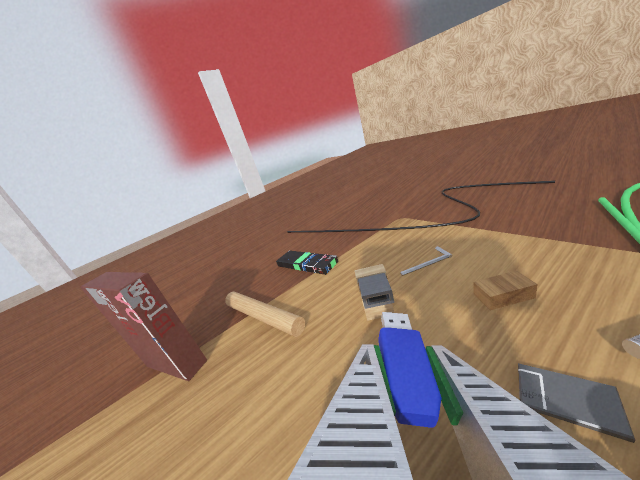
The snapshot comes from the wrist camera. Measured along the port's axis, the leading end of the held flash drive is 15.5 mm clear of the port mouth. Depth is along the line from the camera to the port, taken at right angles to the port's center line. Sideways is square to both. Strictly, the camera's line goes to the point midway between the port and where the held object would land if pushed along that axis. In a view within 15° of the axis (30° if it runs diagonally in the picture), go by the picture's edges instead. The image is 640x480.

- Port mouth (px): [378, 299]
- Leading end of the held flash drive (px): [394, 316]
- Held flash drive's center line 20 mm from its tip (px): [402, 351]
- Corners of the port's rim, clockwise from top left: [366, 298], [388, 293], [390, 300], [367, 305]
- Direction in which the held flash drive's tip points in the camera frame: [0.10, -0.45, 0.89]
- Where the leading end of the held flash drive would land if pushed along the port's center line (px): [386, 295]

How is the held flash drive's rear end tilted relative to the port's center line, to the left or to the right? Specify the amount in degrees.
6 degrees left

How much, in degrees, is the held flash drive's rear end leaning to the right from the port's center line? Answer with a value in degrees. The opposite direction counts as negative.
-6

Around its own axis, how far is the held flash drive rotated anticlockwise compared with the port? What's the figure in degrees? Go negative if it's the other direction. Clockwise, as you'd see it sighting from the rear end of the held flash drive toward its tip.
-17

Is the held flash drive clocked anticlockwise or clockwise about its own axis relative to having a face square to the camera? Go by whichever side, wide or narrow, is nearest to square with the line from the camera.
Clockwise
